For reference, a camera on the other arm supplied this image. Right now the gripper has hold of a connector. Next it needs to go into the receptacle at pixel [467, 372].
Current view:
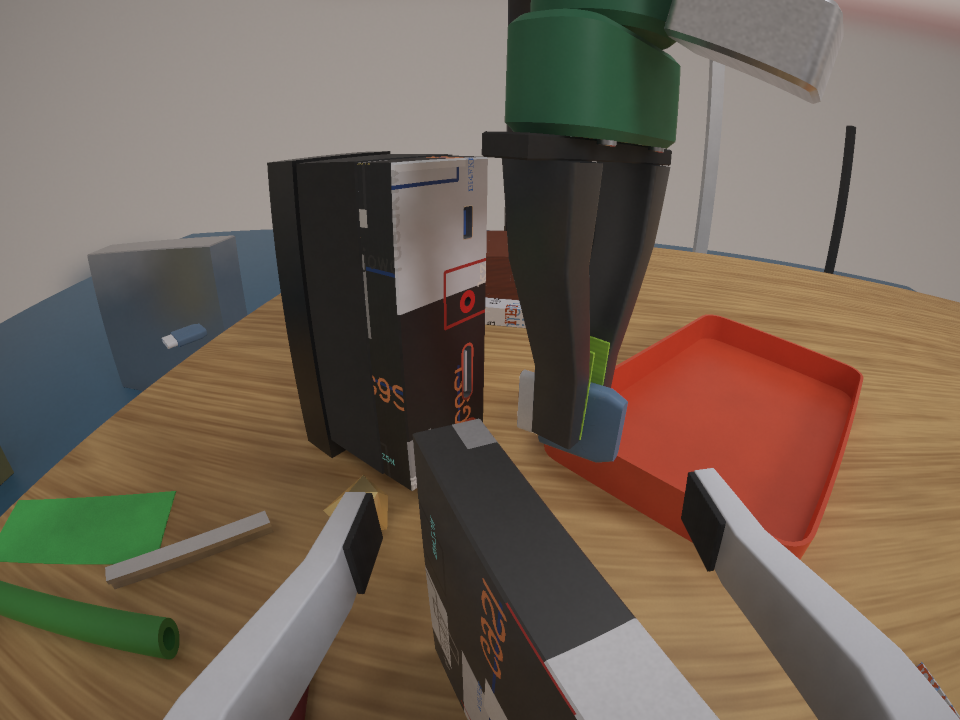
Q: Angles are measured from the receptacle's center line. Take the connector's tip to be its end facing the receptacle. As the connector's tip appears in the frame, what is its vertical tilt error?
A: Tip tilted down
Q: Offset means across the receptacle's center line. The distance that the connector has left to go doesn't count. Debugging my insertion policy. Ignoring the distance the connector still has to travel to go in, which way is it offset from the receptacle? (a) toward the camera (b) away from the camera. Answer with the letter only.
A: a
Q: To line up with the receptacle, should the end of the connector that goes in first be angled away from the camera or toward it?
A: away
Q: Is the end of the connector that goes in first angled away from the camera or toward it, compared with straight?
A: toward
